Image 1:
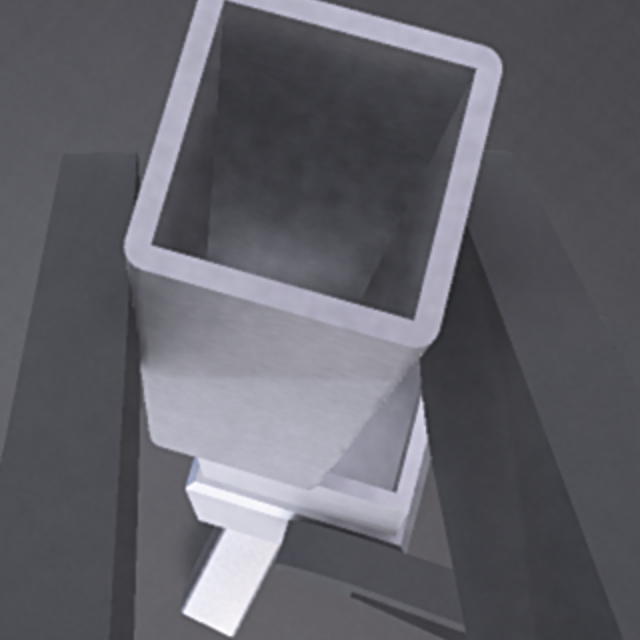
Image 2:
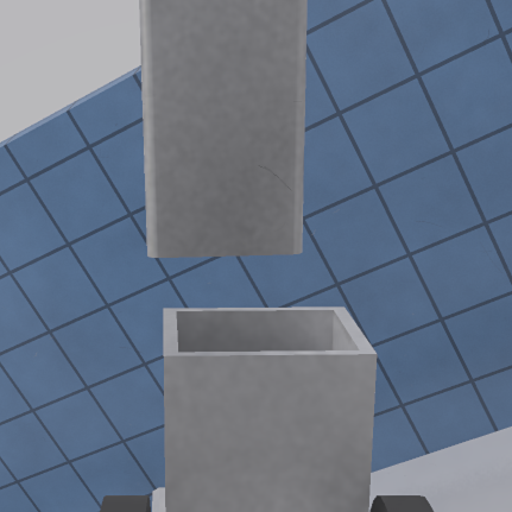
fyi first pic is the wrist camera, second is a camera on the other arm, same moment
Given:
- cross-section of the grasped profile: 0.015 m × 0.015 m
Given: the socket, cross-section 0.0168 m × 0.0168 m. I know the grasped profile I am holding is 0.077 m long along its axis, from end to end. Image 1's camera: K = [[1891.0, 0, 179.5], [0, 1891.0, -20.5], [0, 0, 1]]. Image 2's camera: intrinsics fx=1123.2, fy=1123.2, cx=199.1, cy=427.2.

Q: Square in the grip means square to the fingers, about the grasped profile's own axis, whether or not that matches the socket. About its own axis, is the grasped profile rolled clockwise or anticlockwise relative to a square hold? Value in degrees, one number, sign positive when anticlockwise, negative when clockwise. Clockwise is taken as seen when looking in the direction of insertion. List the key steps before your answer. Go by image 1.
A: Across its tip, its midline runs from (171, 356) to (340, 405)
Square in the fingers, that would run from (167, 381) to (342, 380)
So it's rolled about 16° clockwise
Answer: -16

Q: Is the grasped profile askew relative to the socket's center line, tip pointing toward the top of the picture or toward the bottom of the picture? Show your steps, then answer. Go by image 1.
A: Tip at (255, 381)
50 mm back along its center line: (286, 267)
If it were straight, that would be at (242, 241)
The difference has a component of 26.0 px toward the bottom of the picture
At about 16.13 px/mm, that's 26.0 / 16.13 = 1.6 mm
Its tail end leans asin(1.6 / 50) = 2° that way, so its tip points toward the top of the picture
Answer: up

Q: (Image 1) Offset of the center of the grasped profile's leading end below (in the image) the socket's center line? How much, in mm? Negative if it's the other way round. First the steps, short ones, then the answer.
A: Tip at (255, 381), socket at (329, 373)
Gap along the axis ≈ 8.1 mm
Pushed straight in, it lands at (256, 396)
Its miss has a component of 22.4 px toward the bottom of the picture
Scale that way ≈ 11.24 px/mm
Offset = 22.4 / 11.24 = 2.0 mm
Answer: 2.0
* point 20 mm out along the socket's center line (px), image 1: (334, 329)
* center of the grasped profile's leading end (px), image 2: (220, 238)
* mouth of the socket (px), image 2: (261, 329)
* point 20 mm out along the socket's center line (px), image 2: (265, 121)
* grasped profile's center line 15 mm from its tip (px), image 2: (219, 85)
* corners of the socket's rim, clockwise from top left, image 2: (176, 311), (333, 309), (359, 350), (178, 352)
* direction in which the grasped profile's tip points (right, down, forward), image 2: [0.01, 0.93, 0.38]
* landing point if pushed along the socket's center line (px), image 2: (220, 316)
